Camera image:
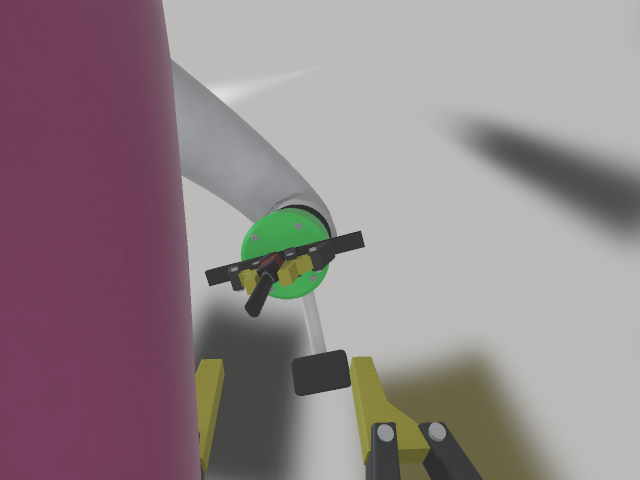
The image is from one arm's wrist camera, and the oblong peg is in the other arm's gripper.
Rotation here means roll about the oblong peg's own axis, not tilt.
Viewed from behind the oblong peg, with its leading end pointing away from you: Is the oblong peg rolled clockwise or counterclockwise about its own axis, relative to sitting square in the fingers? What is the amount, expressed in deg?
17 degrees clockwise
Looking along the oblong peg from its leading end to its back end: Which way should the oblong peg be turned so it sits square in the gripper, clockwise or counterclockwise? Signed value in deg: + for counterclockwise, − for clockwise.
-17
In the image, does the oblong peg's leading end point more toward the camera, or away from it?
Toward
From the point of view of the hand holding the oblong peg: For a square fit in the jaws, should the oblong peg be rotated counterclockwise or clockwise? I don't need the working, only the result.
Counterclockwise
